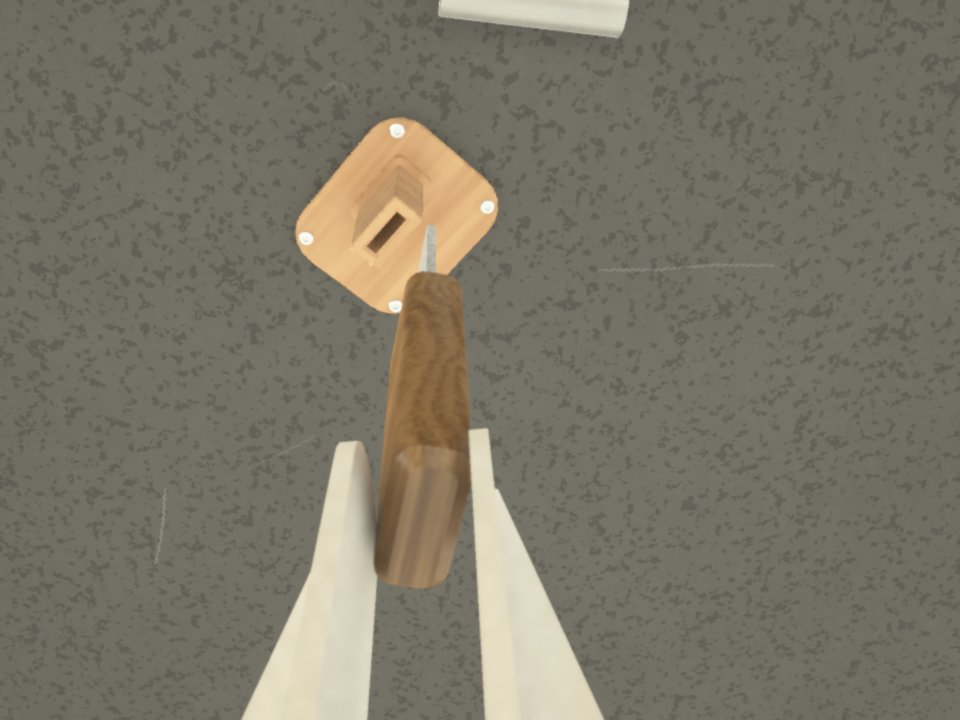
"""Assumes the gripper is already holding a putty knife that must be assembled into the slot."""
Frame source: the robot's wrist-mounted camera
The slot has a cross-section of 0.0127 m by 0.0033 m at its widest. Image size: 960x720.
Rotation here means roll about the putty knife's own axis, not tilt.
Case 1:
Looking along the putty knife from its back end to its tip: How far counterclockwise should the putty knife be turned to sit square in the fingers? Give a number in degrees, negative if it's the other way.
+17

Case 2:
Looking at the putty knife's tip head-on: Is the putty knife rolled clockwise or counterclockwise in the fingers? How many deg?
counterclockwise, 17°
